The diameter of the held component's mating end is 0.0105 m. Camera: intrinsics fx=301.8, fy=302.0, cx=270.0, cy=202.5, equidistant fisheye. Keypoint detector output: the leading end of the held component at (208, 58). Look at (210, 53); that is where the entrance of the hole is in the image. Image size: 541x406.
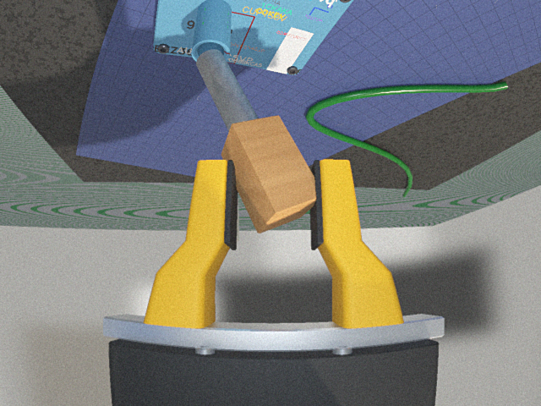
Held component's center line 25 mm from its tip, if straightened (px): (204, 112)
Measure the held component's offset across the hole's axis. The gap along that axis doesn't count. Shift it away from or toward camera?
Away
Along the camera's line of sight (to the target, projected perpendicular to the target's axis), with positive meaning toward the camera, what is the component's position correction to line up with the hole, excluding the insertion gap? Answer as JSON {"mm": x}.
{"mm": -3}
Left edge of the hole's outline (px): (197, 52)
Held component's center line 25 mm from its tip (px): (233, 105)
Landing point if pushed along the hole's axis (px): (209, 47)
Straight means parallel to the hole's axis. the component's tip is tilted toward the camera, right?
no
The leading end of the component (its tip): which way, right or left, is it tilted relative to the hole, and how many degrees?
Left, 22°
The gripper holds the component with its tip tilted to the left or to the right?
The tip is tilted to the left.
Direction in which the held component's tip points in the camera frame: [-0.43, -0.87, 0.25]
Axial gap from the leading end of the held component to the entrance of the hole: 6 mm
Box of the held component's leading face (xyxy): [198, 49, 218, 66]
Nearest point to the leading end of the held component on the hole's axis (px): (209, 64)
